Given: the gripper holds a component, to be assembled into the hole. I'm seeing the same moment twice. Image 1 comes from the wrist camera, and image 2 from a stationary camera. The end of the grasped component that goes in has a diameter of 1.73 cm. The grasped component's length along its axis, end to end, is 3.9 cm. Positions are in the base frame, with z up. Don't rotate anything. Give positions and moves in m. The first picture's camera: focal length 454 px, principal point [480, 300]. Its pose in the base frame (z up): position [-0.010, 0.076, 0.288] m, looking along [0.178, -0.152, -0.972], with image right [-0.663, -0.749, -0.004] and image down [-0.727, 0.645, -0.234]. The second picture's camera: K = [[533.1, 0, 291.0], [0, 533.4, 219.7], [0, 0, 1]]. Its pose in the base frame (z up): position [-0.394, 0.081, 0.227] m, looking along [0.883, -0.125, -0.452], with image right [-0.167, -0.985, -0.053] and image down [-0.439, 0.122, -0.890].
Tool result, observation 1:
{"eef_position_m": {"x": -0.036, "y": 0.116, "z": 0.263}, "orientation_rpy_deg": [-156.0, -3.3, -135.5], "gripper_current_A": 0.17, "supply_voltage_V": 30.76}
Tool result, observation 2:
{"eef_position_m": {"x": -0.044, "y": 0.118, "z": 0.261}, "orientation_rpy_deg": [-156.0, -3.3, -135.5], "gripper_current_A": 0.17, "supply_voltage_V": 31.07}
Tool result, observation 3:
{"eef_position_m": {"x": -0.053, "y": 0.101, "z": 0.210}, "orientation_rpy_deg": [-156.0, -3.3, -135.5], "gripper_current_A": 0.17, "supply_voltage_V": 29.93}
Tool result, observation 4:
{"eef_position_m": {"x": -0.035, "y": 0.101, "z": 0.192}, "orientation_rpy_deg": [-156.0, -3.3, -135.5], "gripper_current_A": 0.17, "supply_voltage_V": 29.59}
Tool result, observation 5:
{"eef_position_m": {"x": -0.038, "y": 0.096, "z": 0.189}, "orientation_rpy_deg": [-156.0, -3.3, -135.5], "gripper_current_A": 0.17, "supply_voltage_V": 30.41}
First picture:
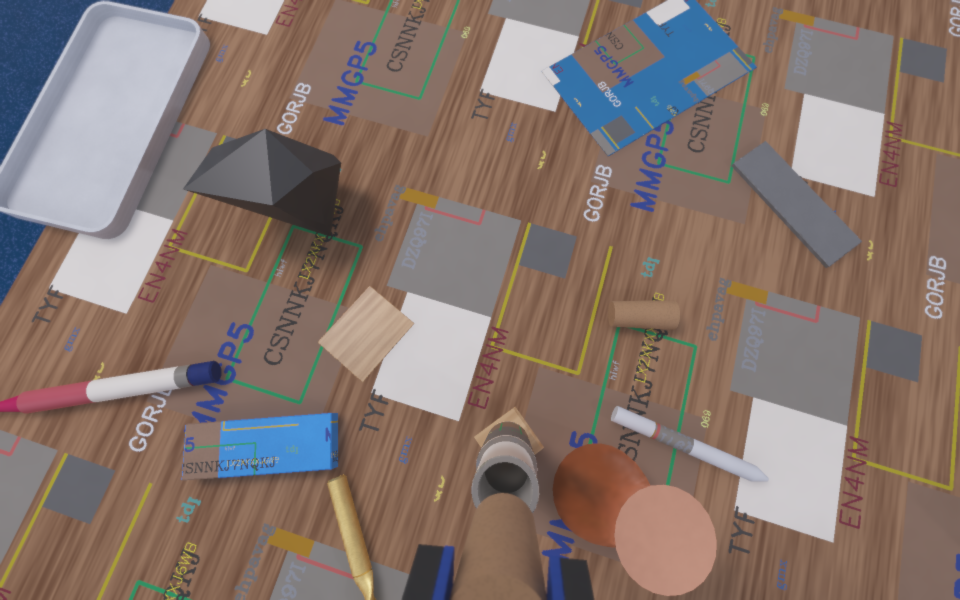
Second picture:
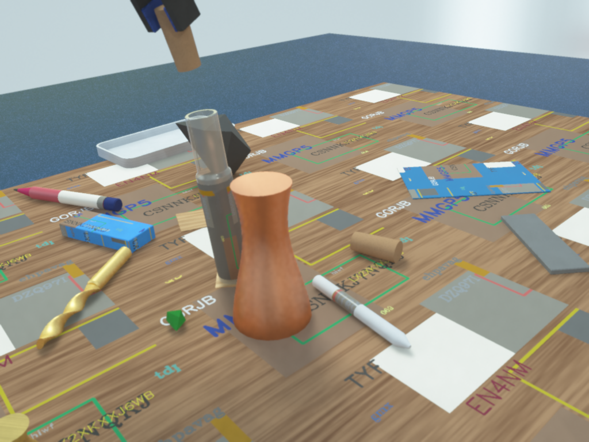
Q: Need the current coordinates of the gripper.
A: {"x": -0.038, "y": 0.096, "z": 0.189}
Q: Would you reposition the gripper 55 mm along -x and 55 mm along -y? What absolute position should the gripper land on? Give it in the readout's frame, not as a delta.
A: {"x": -0.093, "y": 0.041, "z": 0.189}
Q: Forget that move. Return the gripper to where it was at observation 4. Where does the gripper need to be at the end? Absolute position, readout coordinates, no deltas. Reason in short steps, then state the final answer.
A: Now at {"x": -0.038, "y": 0.096, "z": 0.189}
Move by {"x": 0.003, "y": 0.005, "z": 0.003}
x: -0.038 + 0.003 = -0.035
y: 0.096 + 0.005 = 0.101
z: 0.189 + 0.003 = 0.192
=> {"x": -0.035, "y": 0.101, "z": 0.192}
